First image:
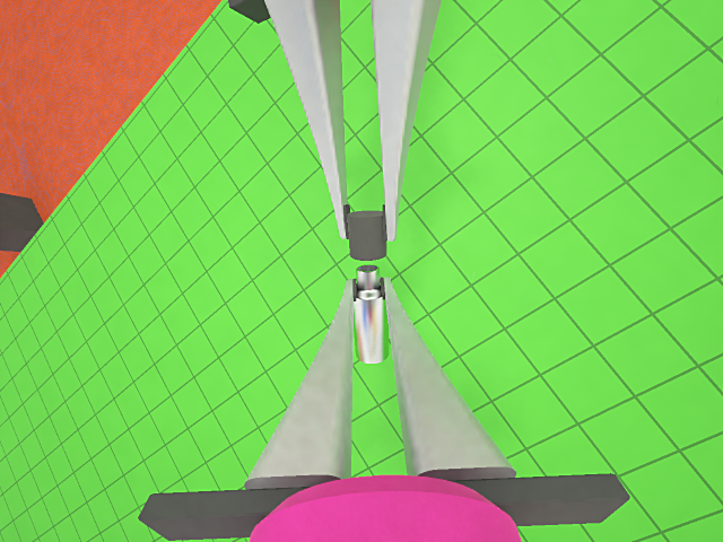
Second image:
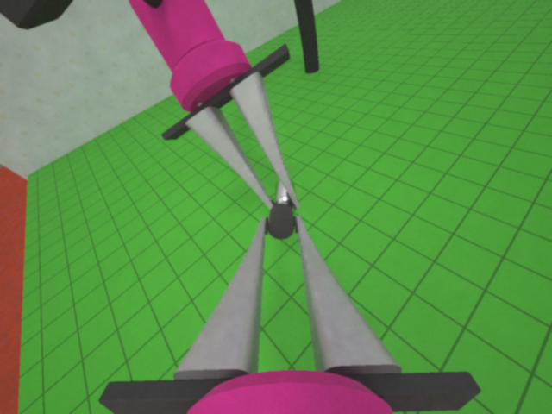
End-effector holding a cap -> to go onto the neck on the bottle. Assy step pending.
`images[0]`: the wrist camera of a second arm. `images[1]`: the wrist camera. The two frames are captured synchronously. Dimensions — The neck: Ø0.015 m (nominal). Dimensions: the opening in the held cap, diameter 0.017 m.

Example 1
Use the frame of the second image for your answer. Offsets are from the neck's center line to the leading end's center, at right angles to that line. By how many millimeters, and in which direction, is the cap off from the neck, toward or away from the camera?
7.6 mm toward the camera
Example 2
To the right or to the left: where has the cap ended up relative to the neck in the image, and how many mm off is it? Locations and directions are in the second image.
To the left, 4.8 mm
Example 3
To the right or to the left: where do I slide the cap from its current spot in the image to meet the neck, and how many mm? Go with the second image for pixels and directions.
To the right, 4.8 mm
